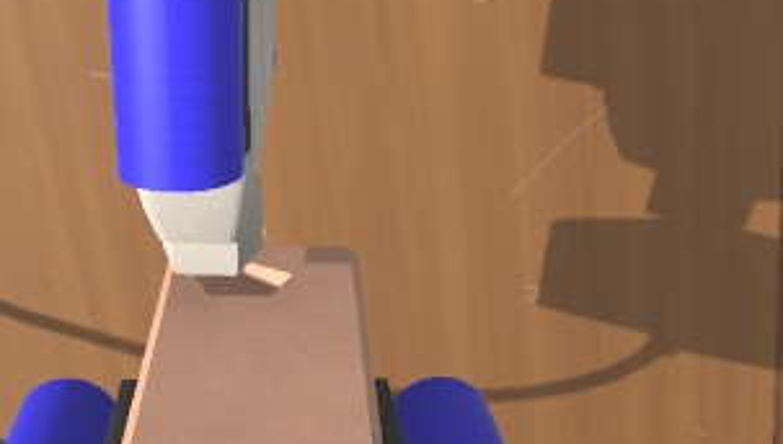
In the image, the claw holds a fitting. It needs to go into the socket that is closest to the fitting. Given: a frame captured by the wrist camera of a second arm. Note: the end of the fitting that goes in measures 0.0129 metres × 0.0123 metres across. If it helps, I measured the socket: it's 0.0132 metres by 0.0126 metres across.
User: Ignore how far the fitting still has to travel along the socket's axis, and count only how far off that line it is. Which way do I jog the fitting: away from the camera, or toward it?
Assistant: away
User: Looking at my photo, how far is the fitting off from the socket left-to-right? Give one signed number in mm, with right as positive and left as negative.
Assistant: -4.0 mm
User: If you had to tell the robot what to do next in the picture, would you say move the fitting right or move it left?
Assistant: I'd say move it right.
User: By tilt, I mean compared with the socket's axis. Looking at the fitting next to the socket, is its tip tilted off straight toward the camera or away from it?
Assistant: Its tip is tilted off away from the camera.
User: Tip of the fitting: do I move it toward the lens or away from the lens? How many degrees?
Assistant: Toward the lens, 5.3°
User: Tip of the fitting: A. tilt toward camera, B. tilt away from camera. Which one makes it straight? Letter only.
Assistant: A
